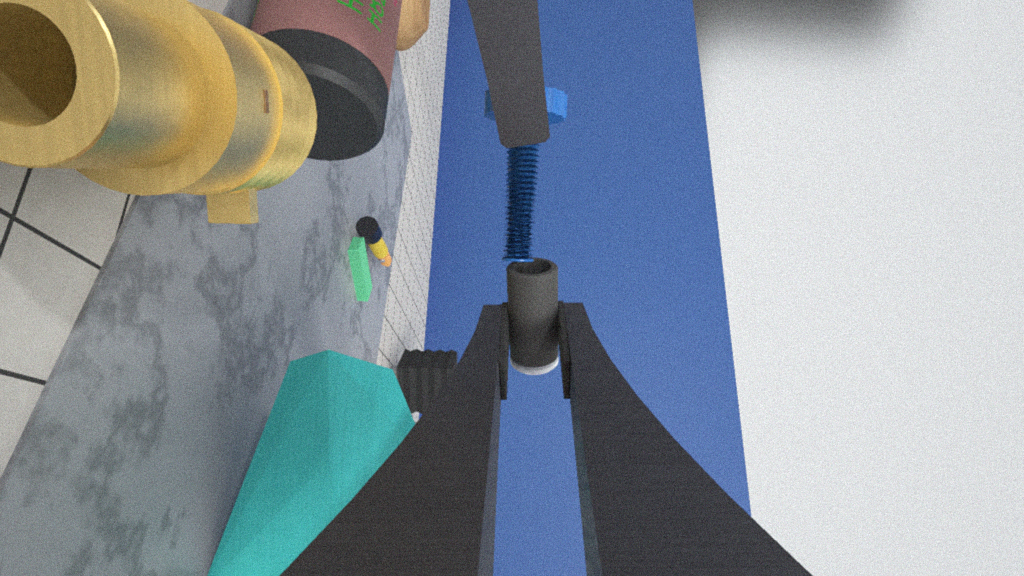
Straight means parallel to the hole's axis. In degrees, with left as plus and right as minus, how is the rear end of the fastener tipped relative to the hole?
-5°

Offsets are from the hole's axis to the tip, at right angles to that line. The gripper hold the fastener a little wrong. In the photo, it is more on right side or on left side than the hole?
Left side

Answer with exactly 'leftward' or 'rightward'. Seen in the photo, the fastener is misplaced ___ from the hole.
leftward

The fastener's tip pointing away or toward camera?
toward
